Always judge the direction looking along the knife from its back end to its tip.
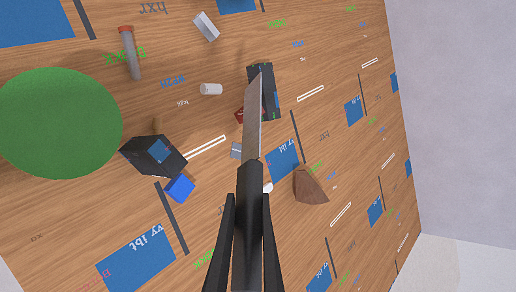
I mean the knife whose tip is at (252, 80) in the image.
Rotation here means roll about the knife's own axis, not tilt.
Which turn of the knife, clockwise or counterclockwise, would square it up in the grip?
counterclockwise
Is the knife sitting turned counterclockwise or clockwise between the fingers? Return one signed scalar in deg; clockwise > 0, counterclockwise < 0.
30.3
